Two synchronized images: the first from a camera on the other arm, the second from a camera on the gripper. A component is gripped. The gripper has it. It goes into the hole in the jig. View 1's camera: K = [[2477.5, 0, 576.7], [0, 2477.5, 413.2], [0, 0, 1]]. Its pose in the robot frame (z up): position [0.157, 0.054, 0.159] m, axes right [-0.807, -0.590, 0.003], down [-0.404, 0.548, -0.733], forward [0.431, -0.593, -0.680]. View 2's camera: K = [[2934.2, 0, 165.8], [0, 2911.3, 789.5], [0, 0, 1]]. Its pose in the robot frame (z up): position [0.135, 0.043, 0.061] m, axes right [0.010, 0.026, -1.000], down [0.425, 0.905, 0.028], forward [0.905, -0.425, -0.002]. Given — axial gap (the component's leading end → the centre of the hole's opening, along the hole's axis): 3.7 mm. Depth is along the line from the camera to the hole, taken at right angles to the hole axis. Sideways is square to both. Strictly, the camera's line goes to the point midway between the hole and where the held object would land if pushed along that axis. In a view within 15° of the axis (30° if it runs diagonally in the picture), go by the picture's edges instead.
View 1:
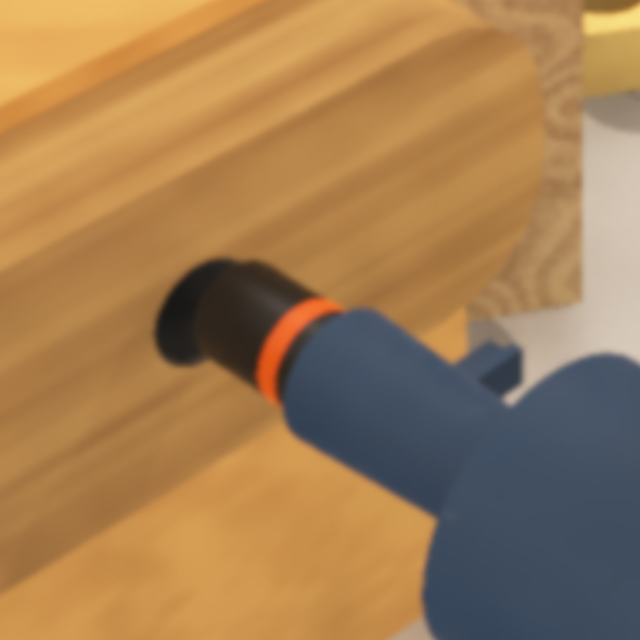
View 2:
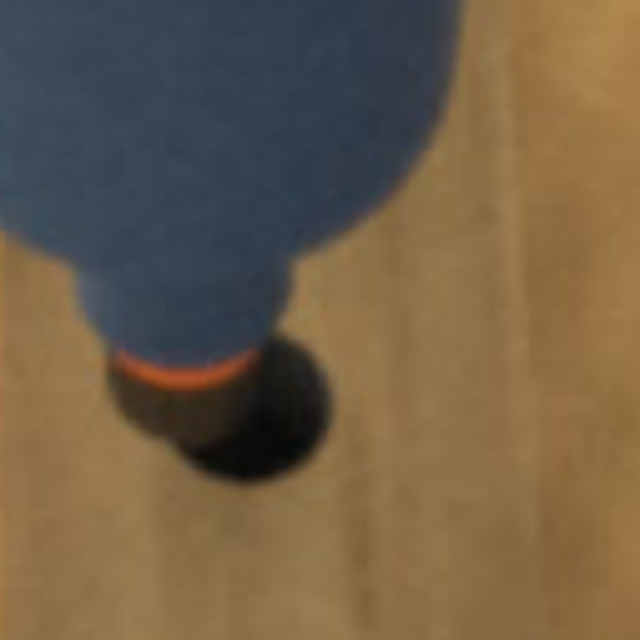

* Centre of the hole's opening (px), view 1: (204, 312)
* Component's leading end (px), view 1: (234, 308)
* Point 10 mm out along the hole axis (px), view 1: (305, 388)
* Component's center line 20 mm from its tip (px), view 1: (466, 457)
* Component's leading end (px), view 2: (186, 377)
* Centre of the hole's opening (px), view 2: (246, 405)
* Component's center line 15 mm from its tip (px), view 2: (182, 201)
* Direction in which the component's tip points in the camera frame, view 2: [0.02, 0.32, 0.95]
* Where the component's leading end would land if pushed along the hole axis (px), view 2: (186, 410)
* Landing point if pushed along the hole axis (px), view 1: (197, 281)

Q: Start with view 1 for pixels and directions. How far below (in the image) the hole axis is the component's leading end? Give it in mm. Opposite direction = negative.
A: -1.3

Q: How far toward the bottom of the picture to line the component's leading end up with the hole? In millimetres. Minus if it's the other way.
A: 1.3
